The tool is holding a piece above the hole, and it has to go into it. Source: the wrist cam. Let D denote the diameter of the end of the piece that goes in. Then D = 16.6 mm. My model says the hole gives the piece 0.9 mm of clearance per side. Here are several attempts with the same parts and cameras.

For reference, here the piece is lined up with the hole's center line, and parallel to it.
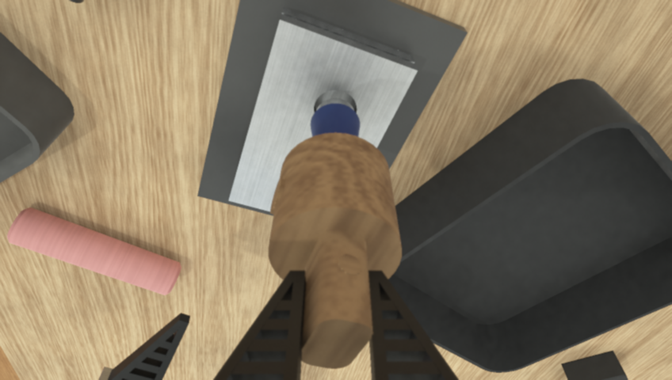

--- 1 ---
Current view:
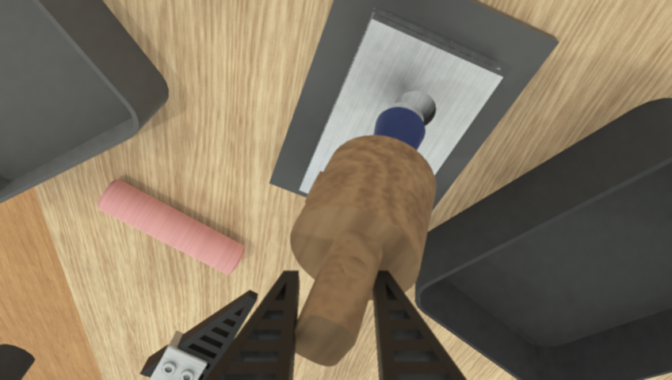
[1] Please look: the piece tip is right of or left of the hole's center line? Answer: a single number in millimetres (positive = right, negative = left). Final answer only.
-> -4.3

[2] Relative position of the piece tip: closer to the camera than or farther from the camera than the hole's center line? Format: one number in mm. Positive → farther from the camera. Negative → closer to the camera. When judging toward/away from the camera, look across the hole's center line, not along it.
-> -2.2

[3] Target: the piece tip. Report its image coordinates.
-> (403, 119)

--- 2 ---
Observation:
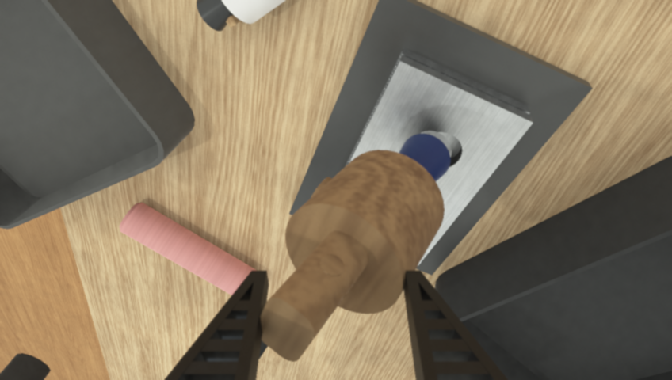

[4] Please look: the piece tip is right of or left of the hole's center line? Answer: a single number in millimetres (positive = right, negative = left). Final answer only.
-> -3.2

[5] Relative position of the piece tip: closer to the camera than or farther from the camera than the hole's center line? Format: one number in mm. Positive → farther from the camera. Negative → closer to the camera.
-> -4.6

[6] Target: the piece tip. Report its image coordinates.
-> (432, 148)

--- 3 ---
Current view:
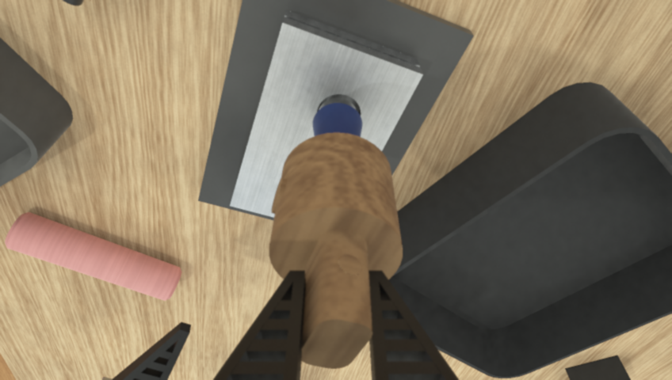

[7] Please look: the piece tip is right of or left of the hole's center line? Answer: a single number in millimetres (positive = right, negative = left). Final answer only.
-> -0.5

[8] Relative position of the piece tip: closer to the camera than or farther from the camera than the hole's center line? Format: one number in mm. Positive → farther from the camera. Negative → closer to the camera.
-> 0.2

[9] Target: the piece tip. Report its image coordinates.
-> (337, 114)
